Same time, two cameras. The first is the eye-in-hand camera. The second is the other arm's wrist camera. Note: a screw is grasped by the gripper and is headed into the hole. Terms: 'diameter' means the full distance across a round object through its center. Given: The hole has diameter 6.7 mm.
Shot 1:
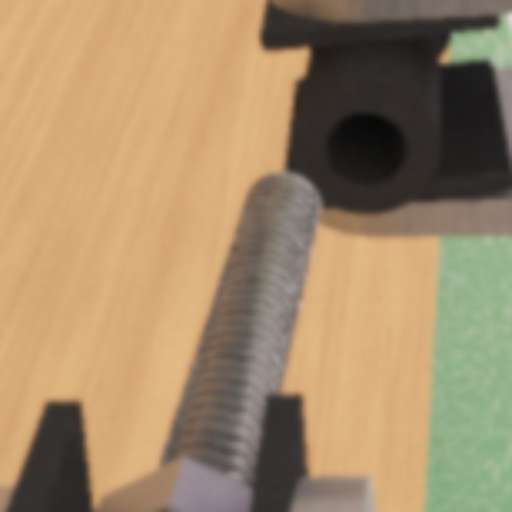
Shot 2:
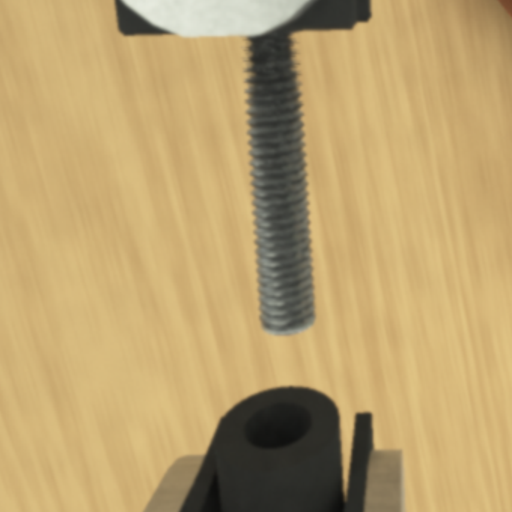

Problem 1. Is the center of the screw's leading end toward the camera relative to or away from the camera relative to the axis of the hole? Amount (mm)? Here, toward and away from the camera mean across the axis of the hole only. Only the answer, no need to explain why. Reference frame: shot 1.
Away, 1.0 mm
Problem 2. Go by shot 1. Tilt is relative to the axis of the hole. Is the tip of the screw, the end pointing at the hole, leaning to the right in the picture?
Yes
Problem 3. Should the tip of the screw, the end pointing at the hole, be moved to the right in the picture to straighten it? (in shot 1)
No
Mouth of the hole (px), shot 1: (365, 149)
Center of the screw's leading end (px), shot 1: (284, 203)
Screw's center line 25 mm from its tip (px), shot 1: (215, 454)
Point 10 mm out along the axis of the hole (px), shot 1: (359, 221)
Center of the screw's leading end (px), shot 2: (288, 323)
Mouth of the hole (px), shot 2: (278, 424)
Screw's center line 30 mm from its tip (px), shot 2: (270, 38)
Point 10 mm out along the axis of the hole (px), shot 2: (270, 332)
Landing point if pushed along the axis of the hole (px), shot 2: (293, 387)
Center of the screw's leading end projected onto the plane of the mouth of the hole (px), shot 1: (294, 150)
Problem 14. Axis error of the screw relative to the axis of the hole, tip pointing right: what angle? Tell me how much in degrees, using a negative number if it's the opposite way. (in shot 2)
-1
